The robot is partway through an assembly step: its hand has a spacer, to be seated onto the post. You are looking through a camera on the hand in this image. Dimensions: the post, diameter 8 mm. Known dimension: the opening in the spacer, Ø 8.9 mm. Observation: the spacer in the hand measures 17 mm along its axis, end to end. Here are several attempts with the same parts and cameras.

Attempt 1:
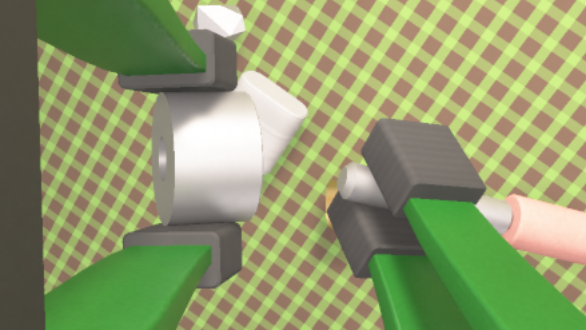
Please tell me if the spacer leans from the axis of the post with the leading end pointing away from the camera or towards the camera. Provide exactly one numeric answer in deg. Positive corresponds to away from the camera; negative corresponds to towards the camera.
+1

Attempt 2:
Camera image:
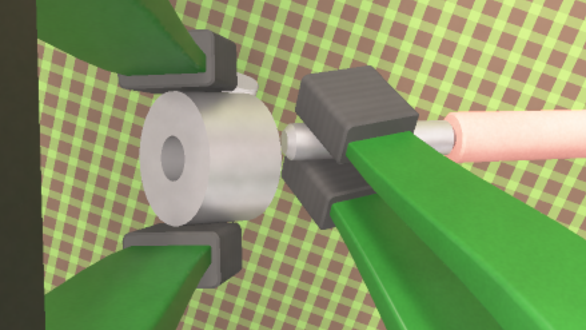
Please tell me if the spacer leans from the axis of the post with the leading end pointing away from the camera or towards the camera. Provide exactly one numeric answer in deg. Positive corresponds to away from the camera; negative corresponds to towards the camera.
+20

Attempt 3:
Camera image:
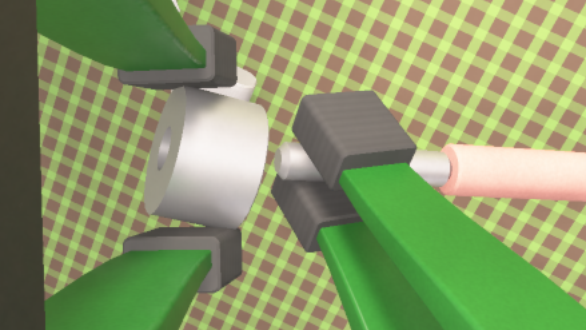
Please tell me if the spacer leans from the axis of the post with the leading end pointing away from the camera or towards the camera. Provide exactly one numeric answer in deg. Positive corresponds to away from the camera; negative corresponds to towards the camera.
+1

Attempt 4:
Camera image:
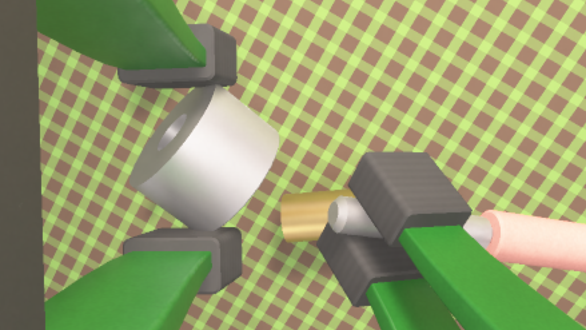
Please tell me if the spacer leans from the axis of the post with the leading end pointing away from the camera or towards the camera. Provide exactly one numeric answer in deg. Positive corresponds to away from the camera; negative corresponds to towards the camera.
+1

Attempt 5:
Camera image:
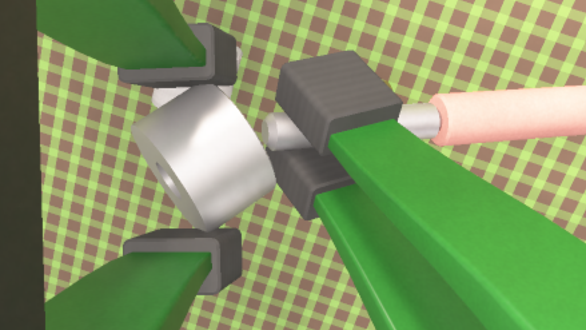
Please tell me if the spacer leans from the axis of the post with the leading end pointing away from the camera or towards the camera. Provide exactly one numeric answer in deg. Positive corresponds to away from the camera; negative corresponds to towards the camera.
0
